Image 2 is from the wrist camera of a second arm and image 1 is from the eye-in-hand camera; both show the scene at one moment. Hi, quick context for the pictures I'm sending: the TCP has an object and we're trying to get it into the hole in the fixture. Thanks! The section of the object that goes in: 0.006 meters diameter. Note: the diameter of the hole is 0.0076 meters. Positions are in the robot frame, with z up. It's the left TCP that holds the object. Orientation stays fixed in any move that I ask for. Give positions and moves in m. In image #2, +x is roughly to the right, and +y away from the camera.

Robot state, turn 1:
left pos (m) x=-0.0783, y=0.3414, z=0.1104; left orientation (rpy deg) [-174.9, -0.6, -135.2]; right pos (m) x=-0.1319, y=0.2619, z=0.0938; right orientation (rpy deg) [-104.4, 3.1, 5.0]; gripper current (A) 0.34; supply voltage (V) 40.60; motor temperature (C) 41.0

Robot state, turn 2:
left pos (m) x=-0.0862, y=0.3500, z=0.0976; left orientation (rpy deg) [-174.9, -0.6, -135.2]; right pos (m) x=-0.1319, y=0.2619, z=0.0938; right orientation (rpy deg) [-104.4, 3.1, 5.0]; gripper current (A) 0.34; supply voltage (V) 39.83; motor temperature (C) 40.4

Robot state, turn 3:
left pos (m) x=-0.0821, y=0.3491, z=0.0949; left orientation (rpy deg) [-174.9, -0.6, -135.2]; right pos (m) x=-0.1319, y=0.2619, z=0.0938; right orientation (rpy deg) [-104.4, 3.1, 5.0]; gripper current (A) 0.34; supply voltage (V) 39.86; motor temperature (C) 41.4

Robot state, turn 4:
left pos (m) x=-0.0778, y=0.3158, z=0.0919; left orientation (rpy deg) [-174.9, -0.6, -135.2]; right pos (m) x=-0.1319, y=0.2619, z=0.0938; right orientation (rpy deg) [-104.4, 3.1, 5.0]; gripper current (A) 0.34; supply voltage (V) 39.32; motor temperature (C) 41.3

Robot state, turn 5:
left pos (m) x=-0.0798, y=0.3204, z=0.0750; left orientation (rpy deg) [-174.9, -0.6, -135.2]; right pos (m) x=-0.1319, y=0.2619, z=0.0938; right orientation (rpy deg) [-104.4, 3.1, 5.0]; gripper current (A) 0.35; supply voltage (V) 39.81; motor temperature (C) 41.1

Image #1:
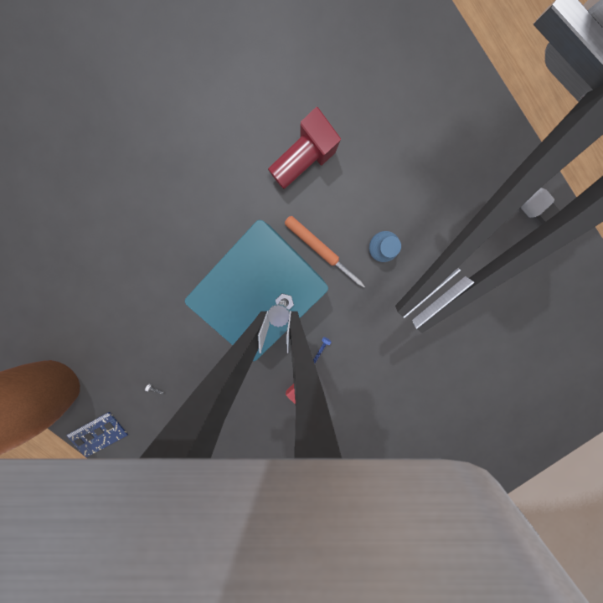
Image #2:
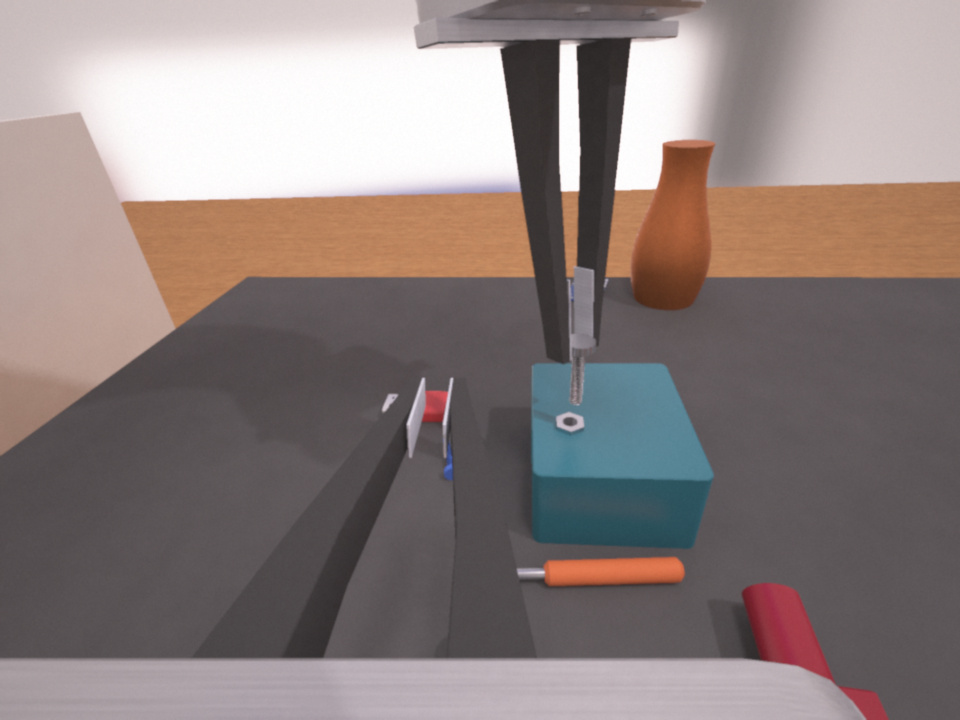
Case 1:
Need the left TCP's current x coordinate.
-0.0798 m
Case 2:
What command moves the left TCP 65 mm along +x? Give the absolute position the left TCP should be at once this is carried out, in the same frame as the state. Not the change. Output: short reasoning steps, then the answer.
Now at x=-0.0798, y=0.3204, z=0.0750
Move by x=0.0650, y=0.0000, z=0.0000
x: -0.0798 + 0.0650 = -0.0148
y: 0.3204 + 0.0000 = 0.3204
z: 0.0750 + 0.0000 = 0.0750
Answer: x=-0.0148, y=0.3204, z=0.0750
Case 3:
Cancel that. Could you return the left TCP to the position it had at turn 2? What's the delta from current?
x=-0.0064, y=0.0296, z=0.0226
